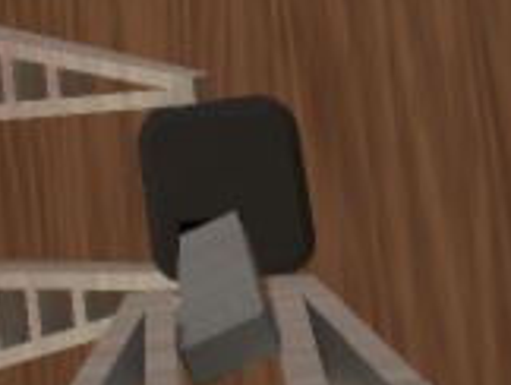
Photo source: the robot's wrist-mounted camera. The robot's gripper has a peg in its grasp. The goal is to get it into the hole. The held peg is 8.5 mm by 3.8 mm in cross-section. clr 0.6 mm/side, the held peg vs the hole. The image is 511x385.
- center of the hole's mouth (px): [213, 236]
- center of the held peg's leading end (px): [213, 236]
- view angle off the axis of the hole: 7 degrees
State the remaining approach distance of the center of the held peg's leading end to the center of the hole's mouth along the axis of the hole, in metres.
Hard to tell from nearly end-on: about 0.0020 to 0.0270 m. A side view would help.
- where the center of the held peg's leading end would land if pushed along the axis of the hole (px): [211, 219]
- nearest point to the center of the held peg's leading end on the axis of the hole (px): [215, 255]
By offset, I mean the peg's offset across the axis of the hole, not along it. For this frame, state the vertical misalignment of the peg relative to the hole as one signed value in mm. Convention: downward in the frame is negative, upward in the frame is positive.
+2.4 mm
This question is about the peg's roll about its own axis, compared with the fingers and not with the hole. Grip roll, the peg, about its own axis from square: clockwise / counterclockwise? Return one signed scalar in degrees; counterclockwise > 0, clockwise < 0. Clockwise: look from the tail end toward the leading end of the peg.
18
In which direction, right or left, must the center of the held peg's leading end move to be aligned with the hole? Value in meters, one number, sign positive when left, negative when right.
-0.0002
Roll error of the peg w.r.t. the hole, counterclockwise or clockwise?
counterclockwise
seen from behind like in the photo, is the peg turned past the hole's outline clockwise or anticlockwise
anticlockwise
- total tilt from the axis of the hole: 0 degrees
